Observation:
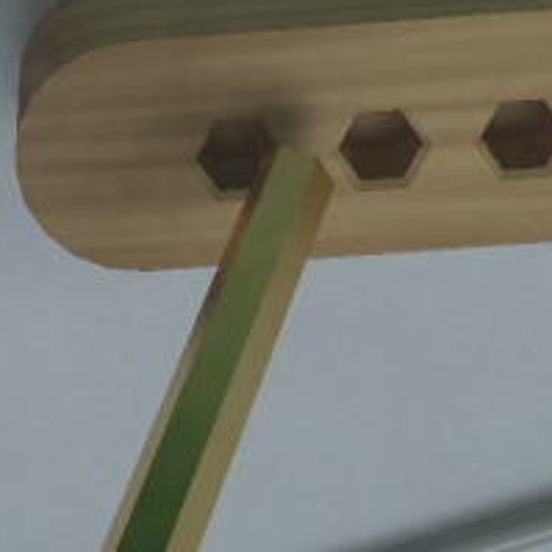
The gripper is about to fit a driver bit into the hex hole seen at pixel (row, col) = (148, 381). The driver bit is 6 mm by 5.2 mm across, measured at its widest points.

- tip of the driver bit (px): (299, 169)
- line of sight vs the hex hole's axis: 27°

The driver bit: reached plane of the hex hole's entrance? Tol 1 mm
no
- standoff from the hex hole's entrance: 5 mm
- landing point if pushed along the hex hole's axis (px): (292, 142)
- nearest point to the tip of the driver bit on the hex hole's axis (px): (391, 176)

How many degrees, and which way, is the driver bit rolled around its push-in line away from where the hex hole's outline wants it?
7° clockwise.

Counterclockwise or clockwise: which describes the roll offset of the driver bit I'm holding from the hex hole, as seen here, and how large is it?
Clockwise, 7°.

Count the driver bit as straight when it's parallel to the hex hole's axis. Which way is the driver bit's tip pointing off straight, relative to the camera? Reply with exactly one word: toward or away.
toward

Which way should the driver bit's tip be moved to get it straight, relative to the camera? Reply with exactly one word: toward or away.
away

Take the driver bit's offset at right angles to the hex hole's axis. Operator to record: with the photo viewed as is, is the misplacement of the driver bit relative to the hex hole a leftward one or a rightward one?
Leftward

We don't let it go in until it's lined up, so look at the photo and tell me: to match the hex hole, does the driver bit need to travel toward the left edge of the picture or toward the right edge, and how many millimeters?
Toward the right edge, 7 mm

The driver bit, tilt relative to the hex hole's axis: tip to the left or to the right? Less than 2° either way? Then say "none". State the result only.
right

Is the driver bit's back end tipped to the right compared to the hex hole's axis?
no

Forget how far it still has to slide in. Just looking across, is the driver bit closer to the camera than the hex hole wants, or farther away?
closer
